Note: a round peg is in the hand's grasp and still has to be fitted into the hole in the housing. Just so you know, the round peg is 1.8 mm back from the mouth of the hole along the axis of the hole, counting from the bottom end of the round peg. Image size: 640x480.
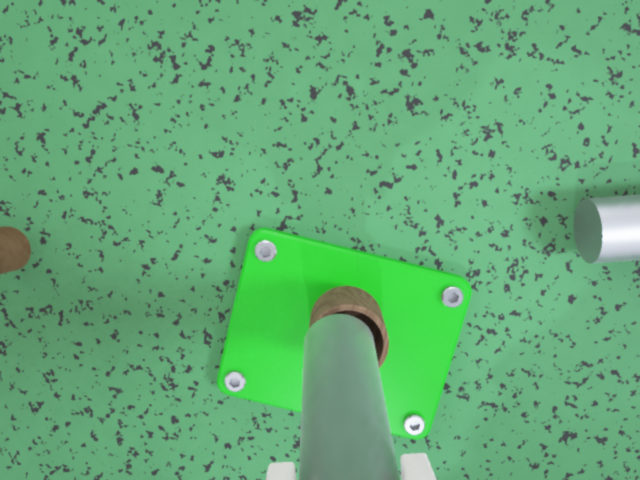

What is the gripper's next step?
Swing the round peg's tail end 10.7 deg toward the viewer, pivoting on its tip. Move the round peg 2.3 mm to the right and 0.5 mm away from the viewer. Then slide it straight in.
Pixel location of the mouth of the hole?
[348, 344]
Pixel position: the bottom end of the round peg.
[338, 345]
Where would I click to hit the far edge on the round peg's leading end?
[340, 375]
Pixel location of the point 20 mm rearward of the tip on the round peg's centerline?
[342, 394]
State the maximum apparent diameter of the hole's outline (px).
70 px
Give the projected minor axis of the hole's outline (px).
67 px
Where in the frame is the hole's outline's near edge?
[346, 310]
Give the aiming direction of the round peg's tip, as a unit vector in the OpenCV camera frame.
[-0.01, -0.35, 0.94]
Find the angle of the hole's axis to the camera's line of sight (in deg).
20.4 deg
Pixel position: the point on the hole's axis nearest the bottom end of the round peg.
[348, 346]
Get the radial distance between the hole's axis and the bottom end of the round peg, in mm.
2.4 mm
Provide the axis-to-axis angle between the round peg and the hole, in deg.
10.8 deg
